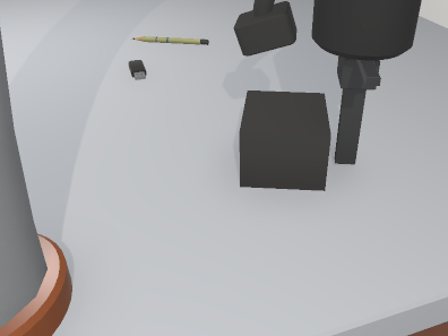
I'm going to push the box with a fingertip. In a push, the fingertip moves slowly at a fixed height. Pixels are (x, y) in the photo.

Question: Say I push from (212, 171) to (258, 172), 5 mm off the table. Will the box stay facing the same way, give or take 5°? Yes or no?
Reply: No

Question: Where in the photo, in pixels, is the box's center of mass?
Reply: (284, 138)

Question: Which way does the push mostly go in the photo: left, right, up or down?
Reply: right
